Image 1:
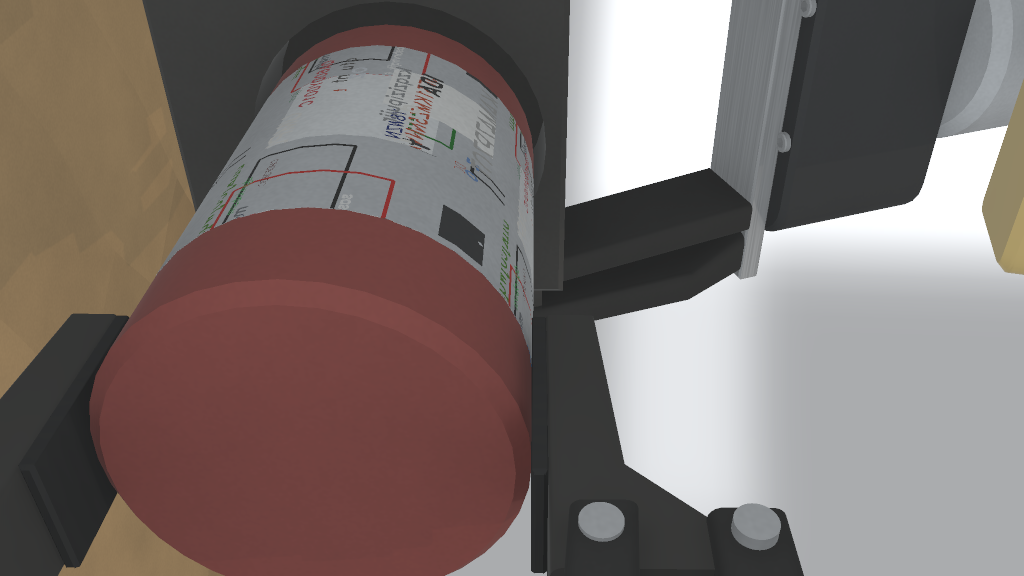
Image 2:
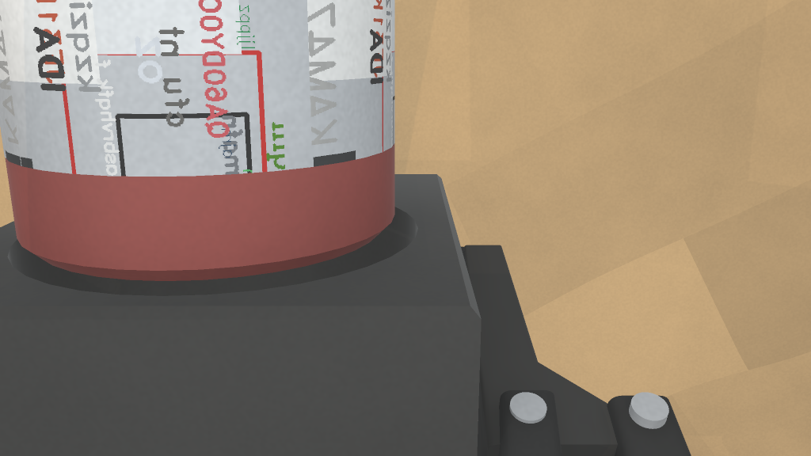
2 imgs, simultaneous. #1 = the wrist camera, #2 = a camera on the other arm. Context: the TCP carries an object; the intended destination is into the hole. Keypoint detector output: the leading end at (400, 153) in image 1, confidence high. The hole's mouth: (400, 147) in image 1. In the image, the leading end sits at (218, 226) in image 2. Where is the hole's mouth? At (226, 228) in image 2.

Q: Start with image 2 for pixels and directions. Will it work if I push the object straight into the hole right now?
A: Yes. It's lined up and straight, so slide it straight in.
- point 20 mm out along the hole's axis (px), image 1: (386, 195)
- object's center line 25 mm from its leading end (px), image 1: (382, 214)
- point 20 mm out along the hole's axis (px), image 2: (217, 98)
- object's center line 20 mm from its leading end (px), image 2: (209, 97)
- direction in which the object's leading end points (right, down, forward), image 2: [0.00, 0.97, 0.26]
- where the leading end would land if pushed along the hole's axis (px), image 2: (218, 227)
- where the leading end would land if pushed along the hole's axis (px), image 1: (400, 153)

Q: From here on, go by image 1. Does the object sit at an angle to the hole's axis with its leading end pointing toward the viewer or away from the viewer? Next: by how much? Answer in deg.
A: 0 deg
